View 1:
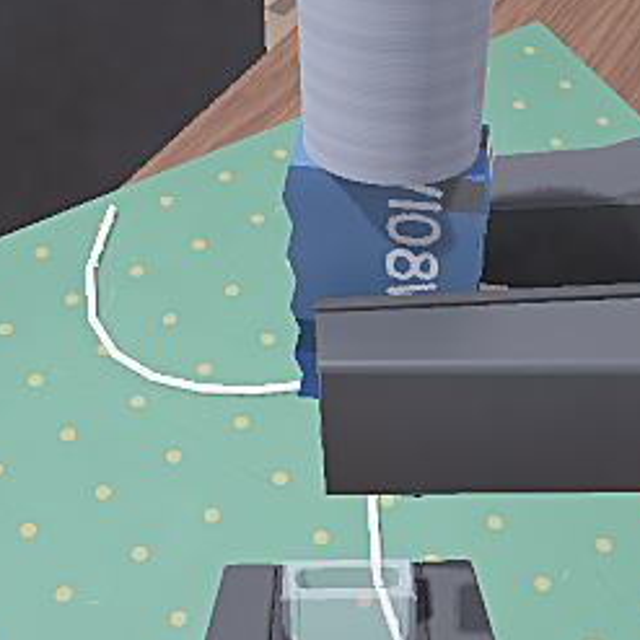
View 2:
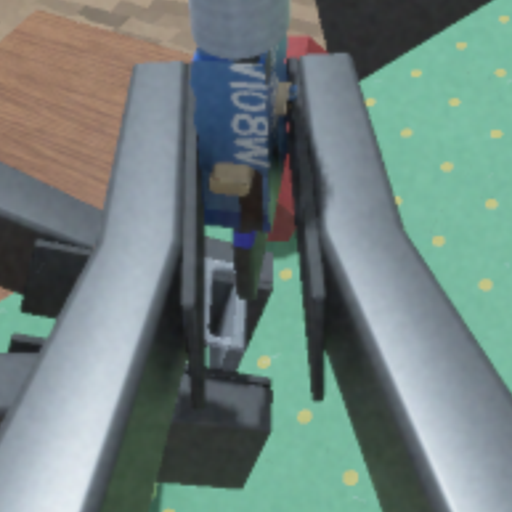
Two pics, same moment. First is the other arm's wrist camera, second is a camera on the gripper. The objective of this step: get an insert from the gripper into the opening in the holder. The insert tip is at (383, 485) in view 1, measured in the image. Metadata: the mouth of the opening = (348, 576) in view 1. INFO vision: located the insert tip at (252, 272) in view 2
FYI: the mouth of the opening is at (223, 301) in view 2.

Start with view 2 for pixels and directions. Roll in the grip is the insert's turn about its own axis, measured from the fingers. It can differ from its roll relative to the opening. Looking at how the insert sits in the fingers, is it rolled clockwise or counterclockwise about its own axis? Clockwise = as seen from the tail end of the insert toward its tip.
clockwise

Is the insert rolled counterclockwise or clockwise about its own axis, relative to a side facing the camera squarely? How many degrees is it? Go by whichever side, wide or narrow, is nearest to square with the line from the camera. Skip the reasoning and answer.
clockwise, 12°

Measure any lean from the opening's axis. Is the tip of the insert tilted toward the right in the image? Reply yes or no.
yes

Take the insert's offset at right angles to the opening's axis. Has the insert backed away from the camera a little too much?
No

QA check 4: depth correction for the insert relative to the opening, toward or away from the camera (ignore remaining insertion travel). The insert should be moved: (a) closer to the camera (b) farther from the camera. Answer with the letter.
b

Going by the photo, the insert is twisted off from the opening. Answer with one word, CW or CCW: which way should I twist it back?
CCW

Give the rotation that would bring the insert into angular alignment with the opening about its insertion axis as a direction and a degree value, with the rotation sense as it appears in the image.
anticlockwise 9 deg

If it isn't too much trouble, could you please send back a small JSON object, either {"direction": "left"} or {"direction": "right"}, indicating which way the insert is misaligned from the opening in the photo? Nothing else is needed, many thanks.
{"direction": "right"}
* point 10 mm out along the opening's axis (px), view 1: (347, 501)
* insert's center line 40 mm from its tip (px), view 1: (391, 140)
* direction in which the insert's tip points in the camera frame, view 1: [-0.02, 0.64, 0.77]
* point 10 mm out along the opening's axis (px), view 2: (242, 253)
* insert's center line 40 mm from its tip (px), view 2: (240, 19)
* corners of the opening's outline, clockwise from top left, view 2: (213, 266), (237, 270), (234, 338), (208, 334)
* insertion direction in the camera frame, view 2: [-0.27, 0.79, 0.55]
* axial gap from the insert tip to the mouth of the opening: 11 mm
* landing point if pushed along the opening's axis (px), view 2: (230, 325)
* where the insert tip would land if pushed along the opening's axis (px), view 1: (382, 568)

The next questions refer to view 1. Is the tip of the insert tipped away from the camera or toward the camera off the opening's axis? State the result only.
away

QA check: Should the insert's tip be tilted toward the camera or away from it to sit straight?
The tip should be tilted 17° toward the camera.

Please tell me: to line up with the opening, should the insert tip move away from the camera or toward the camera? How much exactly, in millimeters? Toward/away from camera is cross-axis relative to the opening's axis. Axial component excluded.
toward, 1 mm

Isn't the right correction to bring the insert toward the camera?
Yes
